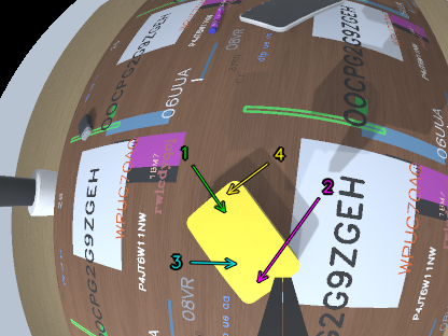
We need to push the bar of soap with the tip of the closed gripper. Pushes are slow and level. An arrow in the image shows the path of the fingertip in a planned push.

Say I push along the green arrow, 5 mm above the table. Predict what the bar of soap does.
It slides along with almost no turn.
